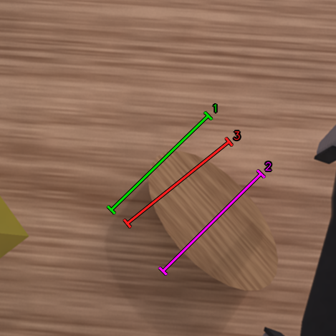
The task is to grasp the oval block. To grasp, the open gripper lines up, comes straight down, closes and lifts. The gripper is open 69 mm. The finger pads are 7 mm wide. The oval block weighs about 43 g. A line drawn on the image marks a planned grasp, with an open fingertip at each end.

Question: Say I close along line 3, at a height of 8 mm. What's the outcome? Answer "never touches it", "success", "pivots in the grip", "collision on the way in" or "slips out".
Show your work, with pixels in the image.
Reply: Open fingertips: [127, 223] and [229, 141]
Way in: clear.
The fingers overlap it by 20 mm from their tips.
Width at the pads: 32 mm
Once gripped, the pads press on it about 20° from head-on.
Weight: about 43 g
Center of mass: [209, 220], 25 mm horizontally from the middle of where it's gripped
The pads can hold that.
Answer: success
